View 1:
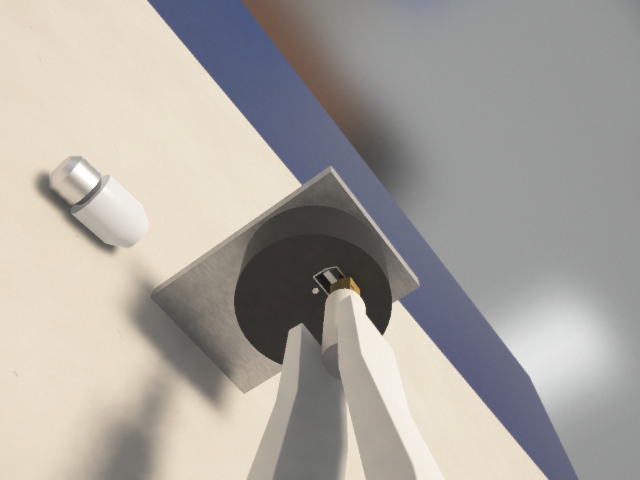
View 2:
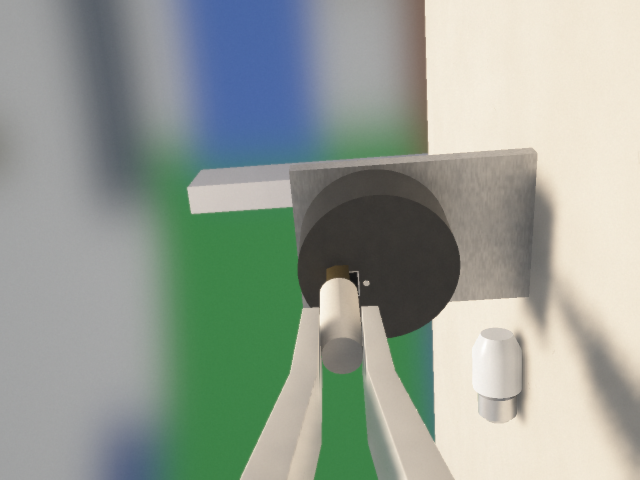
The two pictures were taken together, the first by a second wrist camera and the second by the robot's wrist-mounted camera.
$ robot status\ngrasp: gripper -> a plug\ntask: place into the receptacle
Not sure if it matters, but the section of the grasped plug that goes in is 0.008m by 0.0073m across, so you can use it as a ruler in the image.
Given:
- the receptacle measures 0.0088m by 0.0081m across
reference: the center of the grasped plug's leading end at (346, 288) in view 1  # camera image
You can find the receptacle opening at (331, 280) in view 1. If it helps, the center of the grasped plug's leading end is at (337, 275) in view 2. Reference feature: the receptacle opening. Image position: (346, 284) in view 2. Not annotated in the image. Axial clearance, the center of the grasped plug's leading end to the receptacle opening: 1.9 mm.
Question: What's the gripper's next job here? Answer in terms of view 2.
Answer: Tilt the plug's rear end 3 degrees closer to the camera, pivoting on its tip. Turn it 2 degrees counterclockwise, as seen from its rear end. Move the plug 3 mm right and 4 mm farther from the camera. Then slide it straight in.
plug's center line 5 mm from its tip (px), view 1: (345, 295)
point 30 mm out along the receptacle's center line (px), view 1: (332, 328)
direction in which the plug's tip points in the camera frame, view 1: [0.06, -0.40, 0.92]
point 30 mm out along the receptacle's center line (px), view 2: (348, 333)
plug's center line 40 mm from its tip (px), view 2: (341, 349)
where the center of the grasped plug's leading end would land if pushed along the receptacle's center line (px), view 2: (337, 272)
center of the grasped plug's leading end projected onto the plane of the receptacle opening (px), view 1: (345, 285)
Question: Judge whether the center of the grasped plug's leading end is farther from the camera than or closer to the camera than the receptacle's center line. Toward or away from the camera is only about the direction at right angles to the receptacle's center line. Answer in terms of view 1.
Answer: farther
